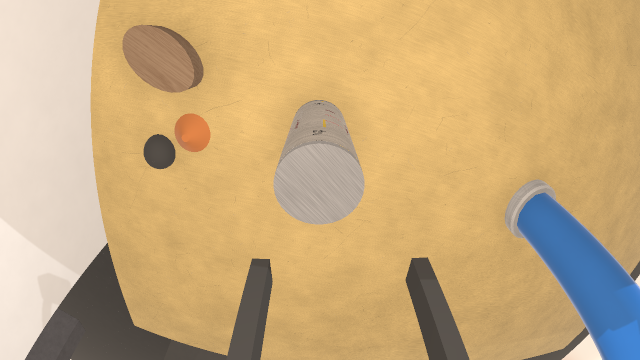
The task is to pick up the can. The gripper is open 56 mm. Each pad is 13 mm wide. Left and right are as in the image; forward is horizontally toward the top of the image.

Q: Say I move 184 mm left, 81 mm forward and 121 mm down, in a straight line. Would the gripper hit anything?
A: No

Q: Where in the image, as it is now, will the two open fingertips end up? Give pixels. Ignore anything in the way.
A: [91, 78] and [137, 68]

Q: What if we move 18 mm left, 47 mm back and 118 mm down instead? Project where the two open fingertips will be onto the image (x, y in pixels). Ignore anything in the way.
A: [274, 210] and [340, 211]

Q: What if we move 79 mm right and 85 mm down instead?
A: [407, 176] and [476, 178]

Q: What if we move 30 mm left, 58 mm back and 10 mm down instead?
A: [234, 323] and [330, 328]

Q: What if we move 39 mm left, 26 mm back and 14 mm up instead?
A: [192, 324] and [315, 334]

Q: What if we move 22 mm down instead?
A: [277, 236] and [396, 236]

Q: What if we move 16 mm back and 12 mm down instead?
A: [278, 275] and [395, 274]

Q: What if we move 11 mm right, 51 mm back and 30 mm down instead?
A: [305, 295] and [397, 292]

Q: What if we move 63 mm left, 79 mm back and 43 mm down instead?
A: [206, 299] and [281, 306]
